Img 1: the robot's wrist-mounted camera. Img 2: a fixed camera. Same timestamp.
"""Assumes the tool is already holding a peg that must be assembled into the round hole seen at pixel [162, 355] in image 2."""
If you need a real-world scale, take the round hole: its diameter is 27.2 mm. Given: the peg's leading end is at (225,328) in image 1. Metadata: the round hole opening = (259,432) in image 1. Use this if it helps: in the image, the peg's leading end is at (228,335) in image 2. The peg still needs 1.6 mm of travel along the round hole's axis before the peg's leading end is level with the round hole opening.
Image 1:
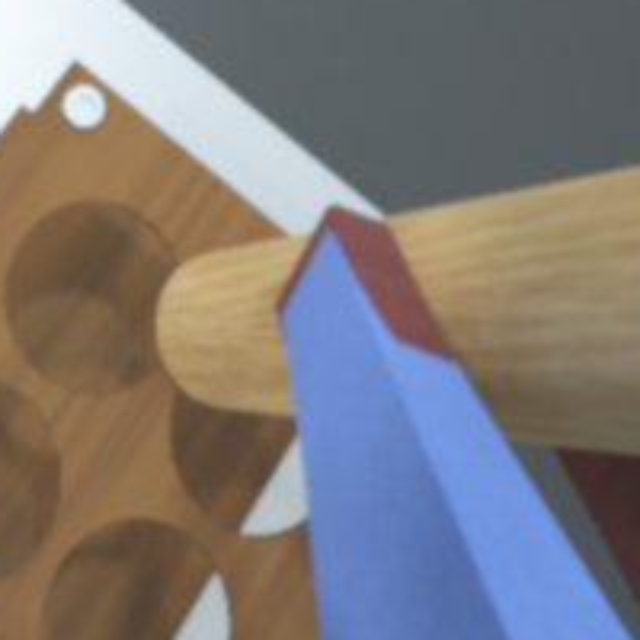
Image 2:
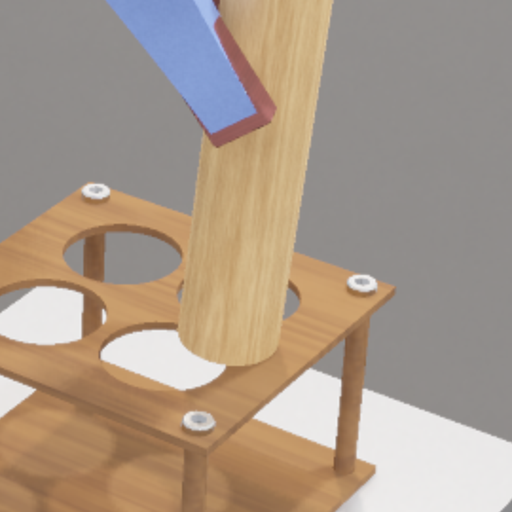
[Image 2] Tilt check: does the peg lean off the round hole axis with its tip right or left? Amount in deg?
3.6 deg left
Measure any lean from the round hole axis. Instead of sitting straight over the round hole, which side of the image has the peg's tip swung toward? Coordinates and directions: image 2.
Left
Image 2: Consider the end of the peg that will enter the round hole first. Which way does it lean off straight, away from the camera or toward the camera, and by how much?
Away from the camera, 3.5°
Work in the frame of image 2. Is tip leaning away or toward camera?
away
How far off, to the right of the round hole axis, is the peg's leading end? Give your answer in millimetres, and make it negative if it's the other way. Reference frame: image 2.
13
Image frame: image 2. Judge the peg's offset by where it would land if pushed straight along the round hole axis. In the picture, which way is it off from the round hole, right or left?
right
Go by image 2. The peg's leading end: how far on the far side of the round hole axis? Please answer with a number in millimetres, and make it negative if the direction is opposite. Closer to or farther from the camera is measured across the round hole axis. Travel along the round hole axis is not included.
7
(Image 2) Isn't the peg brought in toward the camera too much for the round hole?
No
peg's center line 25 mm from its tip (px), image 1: (303,324)
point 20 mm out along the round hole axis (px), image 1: (316,452)
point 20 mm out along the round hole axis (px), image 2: (166,274)
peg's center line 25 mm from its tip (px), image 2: (242,238)
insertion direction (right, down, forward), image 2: [0.01, 0.84, 0.55]
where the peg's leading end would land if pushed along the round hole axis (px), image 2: (227,342)
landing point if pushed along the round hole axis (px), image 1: (221,328)
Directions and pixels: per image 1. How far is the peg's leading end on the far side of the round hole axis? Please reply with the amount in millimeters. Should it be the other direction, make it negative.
-8
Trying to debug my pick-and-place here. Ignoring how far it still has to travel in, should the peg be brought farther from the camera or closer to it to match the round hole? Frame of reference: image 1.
Farther
